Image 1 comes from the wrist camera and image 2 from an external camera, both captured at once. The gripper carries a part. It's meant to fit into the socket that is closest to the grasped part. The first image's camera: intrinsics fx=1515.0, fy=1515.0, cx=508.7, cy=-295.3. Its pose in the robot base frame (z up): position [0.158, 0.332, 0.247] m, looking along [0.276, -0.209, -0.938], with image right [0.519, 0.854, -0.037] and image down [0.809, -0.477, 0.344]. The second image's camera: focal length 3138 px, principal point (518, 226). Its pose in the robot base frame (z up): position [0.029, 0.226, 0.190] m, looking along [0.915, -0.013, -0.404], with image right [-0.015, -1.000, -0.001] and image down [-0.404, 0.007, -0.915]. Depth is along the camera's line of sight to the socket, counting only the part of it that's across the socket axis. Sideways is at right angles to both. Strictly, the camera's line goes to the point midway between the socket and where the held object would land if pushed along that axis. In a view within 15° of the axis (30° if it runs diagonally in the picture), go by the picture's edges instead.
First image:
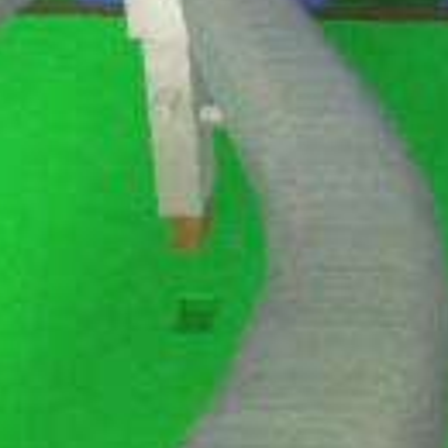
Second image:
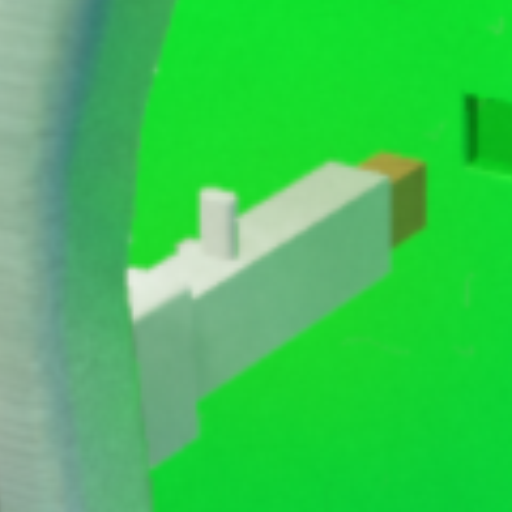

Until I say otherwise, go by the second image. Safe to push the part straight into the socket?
Yes. It's lined up and straight, so slide it straight in.
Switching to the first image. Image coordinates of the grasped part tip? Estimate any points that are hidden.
(191, 236)
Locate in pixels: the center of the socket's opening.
(196, 313)
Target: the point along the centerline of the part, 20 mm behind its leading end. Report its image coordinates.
(179, 95)
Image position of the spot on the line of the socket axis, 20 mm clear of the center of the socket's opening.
(184, 178)
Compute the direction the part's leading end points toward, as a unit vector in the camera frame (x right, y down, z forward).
[0.00, 0.94, 0.34]
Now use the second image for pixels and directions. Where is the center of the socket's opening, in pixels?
(490, 137)
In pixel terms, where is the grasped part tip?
(405, 188)
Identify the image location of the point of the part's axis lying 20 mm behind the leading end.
(248, 288)
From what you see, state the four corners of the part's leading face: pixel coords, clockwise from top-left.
(382, 150), (427, 161), (428, 225), (384, 215)
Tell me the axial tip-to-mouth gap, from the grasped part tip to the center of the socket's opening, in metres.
0.0116
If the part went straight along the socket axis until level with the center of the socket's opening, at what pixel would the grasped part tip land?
(486, 136)
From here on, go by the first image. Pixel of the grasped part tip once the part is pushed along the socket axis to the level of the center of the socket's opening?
(198, 313)
